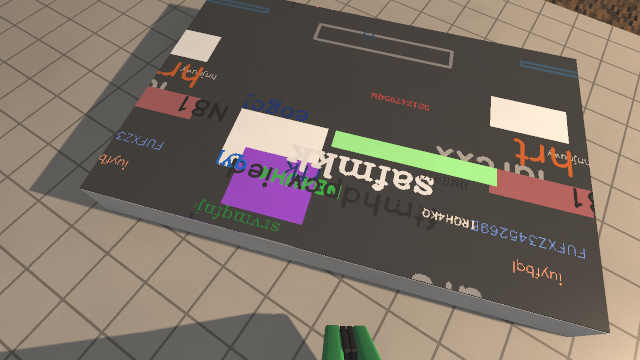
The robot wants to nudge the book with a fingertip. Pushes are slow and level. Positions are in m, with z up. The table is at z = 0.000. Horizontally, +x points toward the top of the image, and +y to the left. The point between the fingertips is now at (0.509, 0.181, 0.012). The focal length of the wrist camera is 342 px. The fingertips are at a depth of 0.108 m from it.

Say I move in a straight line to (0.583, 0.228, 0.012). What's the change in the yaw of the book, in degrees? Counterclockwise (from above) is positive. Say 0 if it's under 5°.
-23

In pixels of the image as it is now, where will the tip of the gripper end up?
(225, 156)

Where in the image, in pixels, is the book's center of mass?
(358, 128)

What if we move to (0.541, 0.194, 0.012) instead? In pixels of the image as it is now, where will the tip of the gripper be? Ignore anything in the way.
(305, 257)
